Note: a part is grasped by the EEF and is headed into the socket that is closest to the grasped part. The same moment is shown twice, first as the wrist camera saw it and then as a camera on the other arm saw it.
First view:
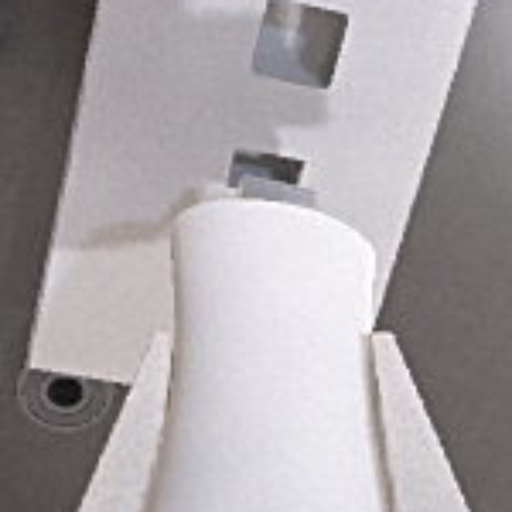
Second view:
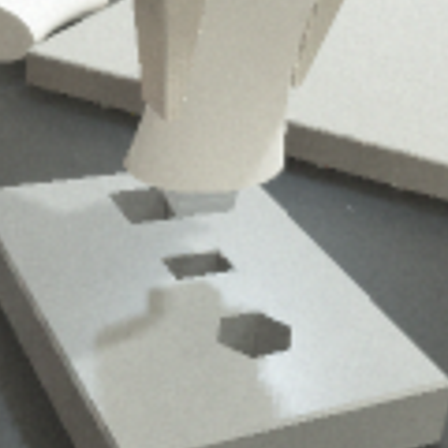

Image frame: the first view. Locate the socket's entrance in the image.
(264, 174)

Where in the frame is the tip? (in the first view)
(272, 198)

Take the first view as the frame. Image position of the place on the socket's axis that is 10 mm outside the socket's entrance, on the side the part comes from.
(266, 212)

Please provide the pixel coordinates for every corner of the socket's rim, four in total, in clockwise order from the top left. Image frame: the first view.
(235, 148), (303, 161), (292, 200), (225, 187)

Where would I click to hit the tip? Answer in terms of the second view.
(197, 202)

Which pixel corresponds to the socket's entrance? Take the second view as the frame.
(198, 263)

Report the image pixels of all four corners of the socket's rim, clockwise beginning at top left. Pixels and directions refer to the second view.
(161, 258), (218, 249), (234, 269), (177, 278)

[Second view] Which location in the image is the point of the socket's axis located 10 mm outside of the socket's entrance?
(202, 214)

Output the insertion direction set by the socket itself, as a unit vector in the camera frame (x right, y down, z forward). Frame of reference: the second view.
[-0.12, 0.84, 0.54]

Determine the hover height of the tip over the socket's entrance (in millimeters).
11

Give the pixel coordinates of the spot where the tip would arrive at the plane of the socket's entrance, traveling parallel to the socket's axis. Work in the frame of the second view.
(193, 255)

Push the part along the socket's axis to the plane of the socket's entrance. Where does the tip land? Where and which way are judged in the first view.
(270, 159)

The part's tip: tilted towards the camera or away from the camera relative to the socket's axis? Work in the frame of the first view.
towards

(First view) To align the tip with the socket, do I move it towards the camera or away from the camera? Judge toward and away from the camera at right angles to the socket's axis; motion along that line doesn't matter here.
away

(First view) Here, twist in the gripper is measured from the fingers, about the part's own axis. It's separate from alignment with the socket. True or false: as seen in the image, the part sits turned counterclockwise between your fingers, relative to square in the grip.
False

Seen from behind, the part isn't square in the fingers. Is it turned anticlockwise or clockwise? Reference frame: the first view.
clockwise

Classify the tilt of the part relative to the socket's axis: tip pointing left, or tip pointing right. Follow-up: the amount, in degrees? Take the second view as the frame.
6 deg left

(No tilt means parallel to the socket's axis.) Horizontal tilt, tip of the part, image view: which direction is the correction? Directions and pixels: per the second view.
Right

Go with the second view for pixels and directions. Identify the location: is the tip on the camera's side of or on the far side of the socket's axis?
far side

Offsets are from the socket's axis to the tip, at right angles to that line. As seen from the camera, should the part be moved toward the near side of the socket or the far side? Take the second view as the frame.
near
